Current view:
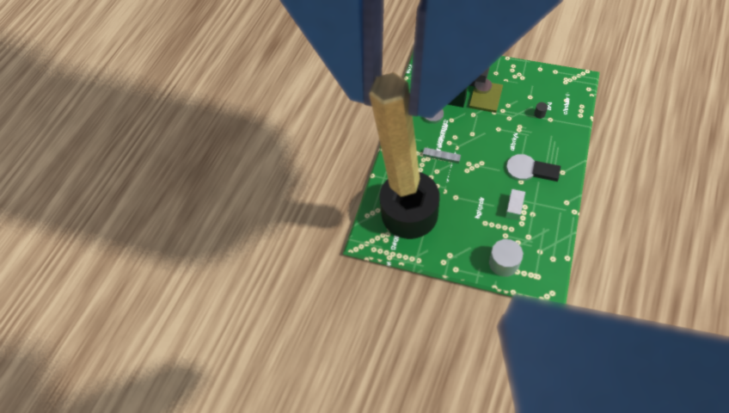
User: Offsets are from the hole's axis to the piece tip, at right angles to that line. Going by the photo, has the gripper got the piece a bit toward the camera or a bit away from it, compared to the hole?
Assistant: A bit toward the camera, 4.5 mm.
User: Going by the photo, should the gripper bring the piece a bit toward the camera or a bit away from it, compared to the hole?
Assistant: A bit away from the camera, 4.5 mm.
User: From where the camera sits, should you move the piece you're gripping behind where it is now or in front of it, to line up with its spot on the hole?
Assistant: Behind
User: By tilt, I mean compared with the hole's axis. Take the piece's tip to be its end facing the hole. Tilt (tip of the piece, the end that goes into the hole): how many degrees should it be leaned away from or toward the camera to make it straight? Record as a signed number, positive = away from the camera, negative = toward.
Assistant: -3°
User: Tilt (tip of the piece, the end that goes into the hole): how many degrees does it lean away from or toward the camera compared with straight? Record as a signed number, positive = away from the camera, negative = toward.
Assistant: 3°
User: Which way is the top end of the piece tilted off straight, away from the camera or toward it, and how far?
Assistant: Toward the camera, 3 degrees
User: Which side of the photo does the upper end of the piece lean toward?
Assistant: The left.
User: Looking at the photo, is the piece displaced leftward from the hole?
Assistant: Yes
